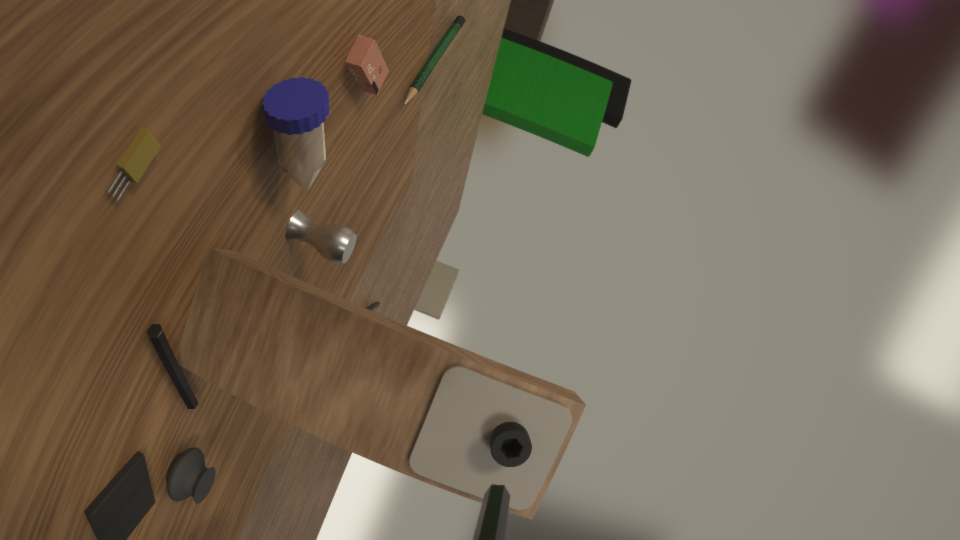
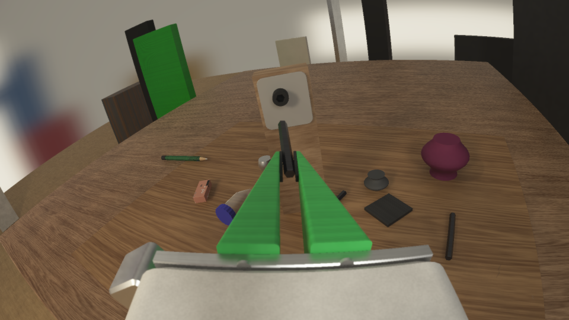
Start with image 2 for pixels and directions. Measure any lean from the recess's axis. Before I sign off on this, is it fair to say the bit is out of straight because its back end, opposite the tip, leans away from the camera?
Yes
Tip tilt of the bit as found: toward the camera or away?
As found, the tip is tilted 6° toward the camera.
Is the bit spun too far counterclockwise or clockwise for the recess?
Clockwise
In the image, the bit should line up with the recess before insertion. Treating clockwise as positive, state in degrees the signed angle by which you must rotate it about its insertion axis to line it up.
-10°
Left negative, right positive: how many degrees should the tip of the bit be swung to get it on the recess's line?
3°
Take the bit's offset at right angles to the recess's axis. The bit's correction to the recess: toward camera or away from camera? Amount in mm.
Toward camera, 7.0 mm.
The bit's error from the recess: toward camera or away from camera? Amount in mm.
Away from camera, 7.0 mm.
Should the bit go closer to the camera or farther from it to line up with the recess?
Closer
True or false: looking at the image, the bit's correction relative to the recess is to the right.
False
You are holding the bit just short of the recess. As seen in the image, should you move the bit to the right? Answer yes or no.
No
